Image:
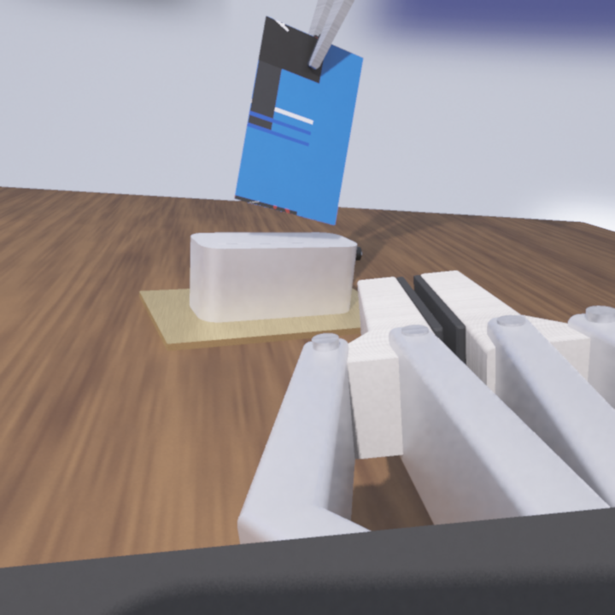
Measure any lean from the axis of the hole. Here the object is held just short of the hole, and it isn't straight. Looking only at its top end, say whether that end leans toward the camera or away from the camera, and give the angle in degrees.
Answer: Away from the camera, 19.5°

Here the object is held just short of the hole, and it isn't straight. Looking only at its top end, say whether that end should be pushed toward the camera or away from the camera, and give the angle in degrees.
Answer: Toward the camera, 19.5°

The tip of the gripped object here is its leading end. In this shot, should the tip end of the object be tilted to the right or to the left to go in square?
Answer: It should be tilted to the right.

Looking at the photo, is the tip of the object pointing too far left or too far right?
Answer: It's pointing too far left.

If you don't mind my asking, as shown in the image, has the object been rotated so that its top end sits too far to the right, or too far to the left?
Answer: Its top end sits 5.8° too far to the right.

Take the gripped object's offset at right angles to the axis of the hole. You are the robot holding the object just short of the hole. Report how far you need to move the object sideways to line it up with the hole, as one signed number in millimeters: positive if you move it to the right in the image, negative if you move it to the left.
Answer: -5.6 mm

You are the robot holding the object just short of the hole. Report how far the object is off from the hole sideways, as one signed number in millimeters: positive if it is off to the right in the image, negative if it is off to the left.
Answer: +5.6 mm
